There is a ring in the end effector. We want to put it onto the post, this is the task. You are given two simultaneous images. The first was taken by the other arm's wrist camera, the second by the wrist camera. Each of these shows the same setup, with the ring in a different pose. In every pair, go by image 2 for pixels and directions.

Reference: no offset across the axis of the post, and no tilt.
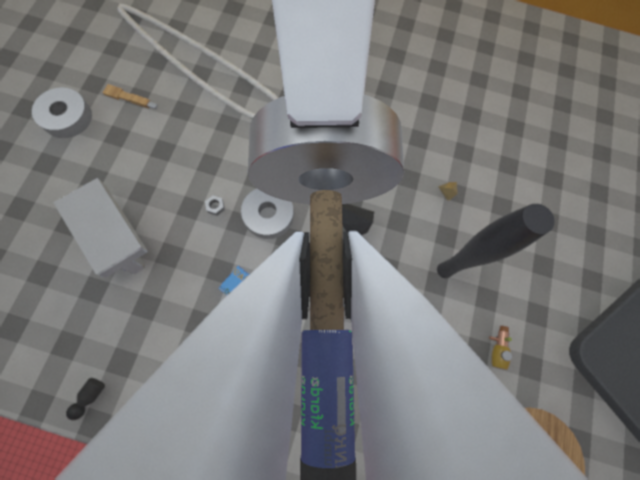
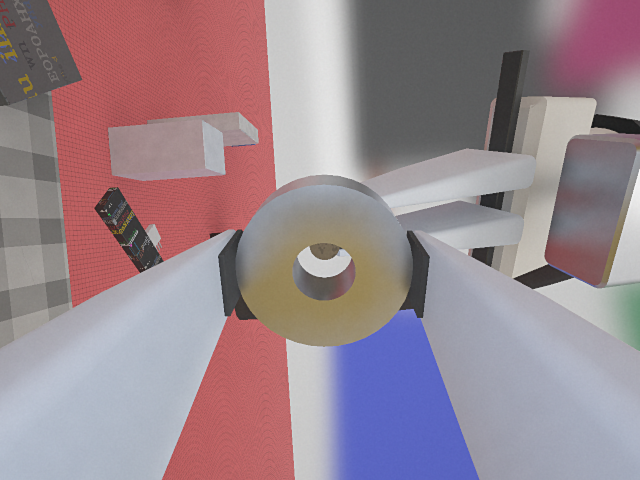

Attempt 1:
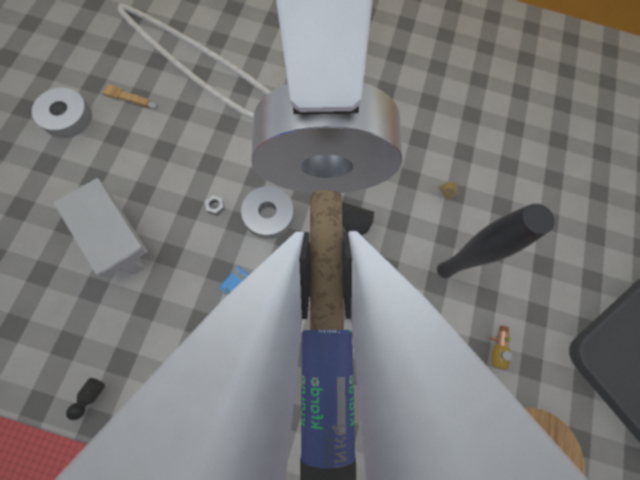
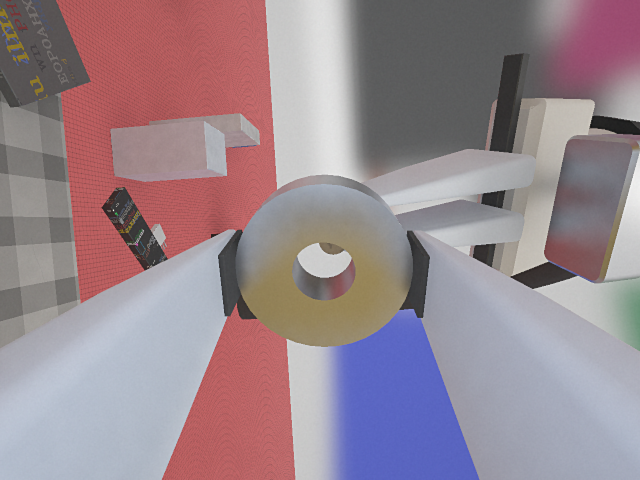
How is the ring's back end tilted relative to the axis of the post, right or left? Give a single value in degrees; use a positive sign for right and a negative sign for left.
0
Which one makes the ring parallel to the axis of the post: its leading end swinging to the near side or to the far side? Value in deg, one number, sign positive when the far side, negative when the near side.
0
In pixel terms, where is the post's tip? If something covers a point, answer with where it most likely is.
[333, 241]

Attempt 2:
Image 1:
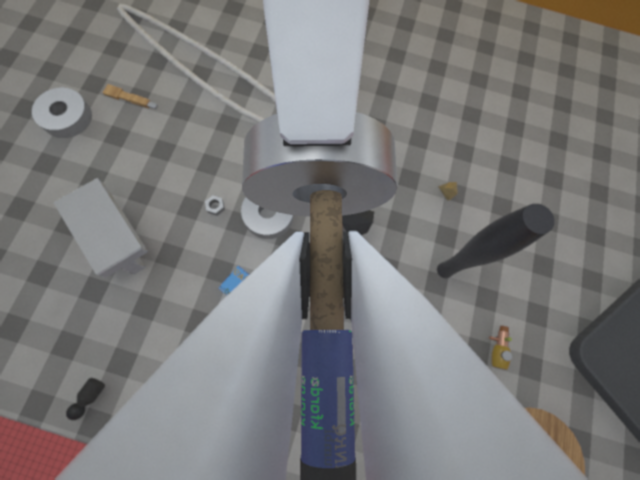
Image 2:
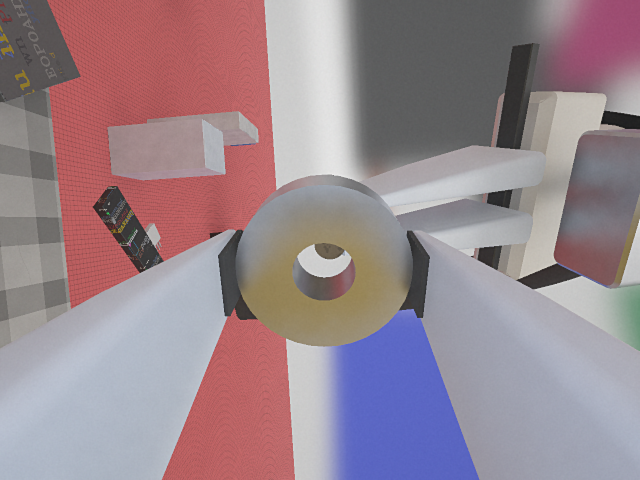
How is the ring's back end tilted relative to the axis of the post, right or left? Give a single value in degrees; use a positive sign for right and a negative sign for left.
0
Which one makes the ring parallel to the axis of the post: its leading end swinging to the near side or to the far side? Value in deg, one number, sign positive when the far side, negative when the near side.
0
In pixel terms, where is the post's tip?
[330, 245]

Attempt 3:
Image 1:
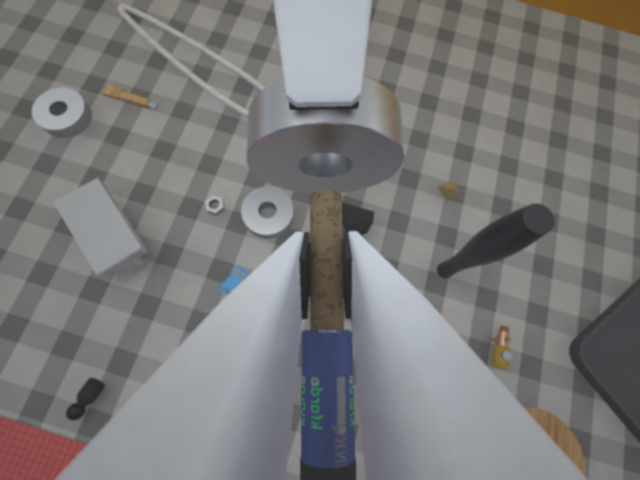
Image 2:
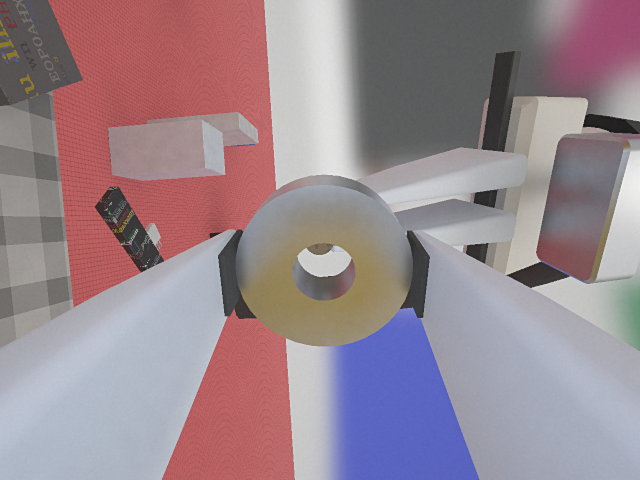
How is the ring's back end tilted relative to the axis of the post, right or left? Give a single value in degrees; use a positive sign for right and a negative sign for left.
0
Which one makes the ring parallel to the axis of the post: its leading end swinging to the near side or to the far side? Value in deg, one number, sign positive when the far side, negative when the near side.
0
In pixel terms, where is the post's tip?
[319, 241]

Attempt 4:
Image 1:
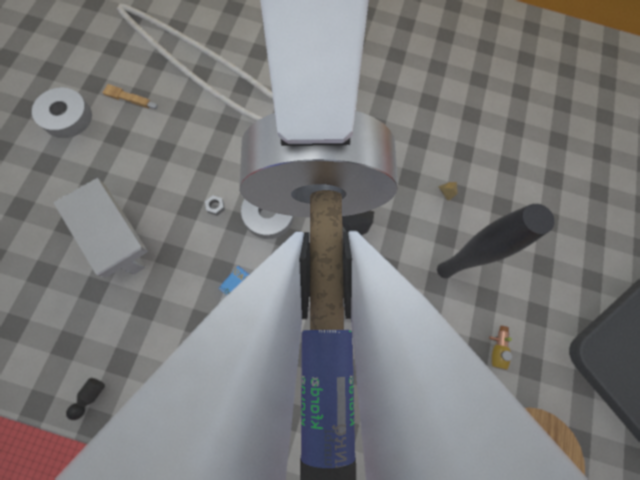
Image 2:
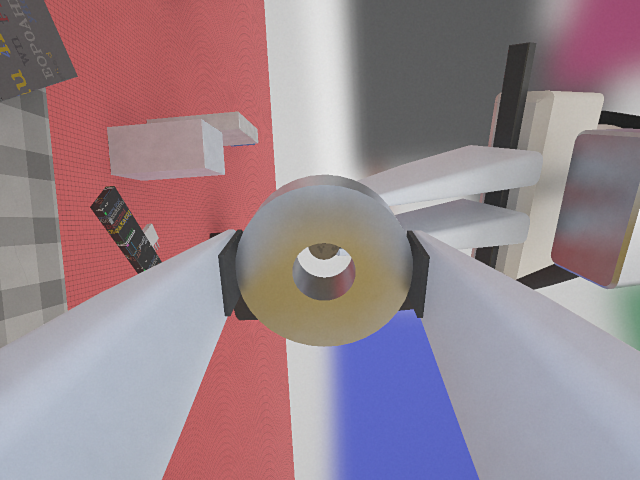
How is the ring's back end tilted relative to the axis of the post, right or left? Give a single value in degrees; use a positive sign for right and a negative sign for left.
0
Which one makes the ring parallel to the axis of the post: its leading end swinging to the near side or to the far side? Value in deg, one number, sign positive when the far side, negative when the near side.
0
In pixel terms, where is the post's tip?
[323, 245]

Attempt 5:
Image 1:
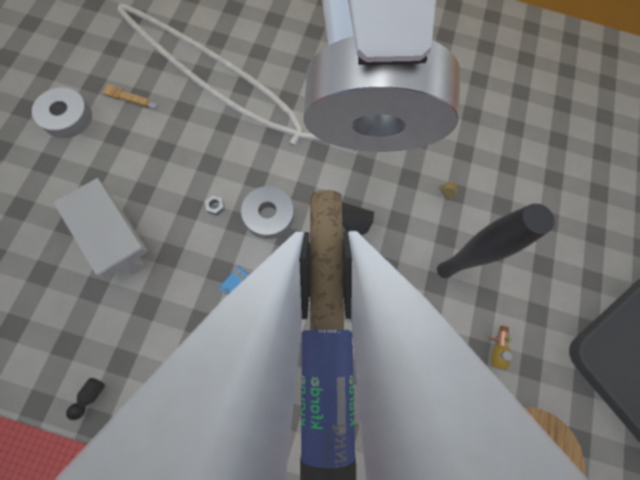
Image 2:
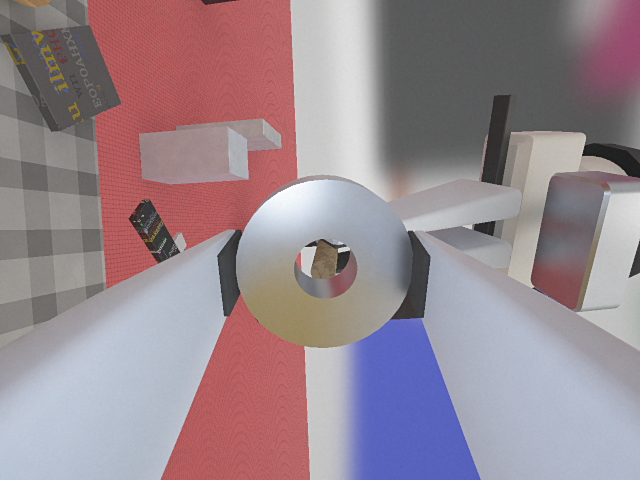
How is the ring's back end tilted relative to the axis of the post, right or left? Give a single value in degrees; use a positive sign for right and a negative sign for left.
+7
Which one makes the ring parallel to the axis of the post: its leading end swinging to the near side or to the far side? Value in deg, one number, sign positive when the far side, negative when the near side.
-6
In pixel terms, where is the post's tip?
[323, 272]
